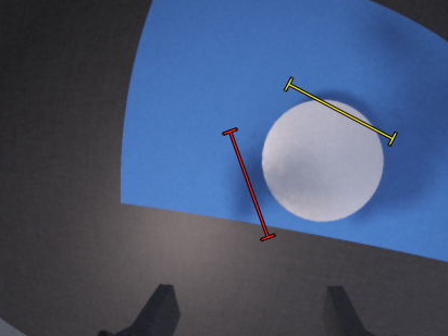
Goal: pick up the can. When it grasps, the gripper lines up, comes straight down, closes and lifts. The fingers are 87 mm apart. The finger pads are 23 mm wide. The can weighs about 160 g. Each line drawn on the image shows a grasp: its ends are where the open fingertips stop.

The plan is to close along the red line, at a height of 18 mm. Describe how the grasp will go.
The fingers miss it, and close on air.
